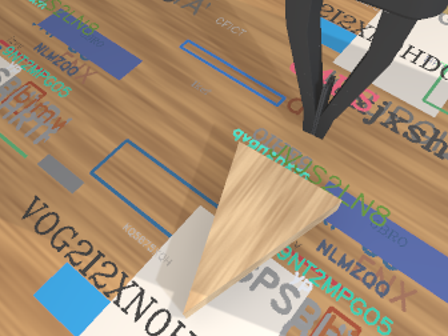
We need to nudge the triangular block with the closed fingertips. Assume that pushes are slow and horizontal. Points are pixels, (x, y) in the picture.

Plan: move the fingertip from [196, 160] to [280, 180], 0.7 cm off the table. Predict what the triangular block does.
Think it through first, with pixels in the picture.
In the picture, it goes mostly right.
The center of mass is at [256, 217].
The push's line passes above the center of mass.
Pushing right, above the center of mass, turns it clockwise.
Answer: It slides, and turns clockwise by about 40° (seen from above).
